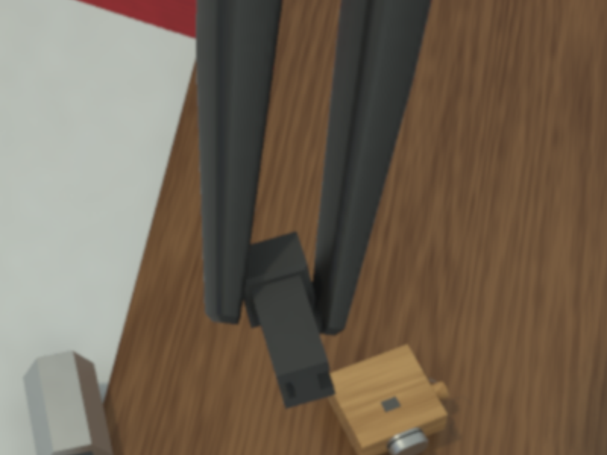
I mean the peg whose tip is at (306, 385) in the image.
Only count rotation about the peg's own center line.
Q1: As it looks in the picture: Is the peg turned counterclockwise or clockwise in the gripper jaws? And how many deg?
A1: counterclockwise, 29°
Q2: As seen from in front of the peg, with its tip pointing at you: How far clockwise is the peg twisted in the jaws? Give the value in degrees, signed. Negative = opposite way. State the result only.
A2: -29
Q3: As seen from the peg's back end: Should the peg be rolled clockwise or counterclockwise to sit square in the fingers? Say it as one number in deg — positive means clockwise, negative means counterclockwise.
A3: -29
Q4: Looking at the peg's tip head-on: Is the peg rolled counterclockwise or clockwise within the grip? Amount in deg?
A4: counterclockwise, 29°
